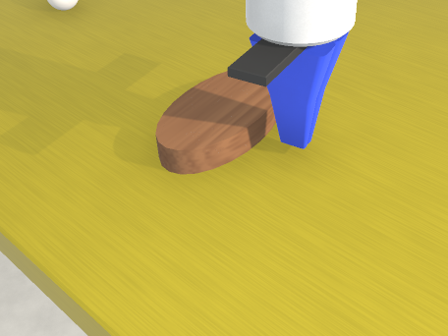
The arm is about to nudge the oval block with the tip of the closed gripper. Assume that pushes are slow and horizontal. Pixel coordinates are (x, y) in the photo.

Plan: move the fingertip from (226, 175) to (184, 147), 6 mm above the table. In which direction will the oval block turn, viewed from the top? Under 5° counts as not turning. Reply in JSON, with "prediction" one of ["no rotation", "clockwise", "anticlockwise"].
{"prediction": "clockwise"}
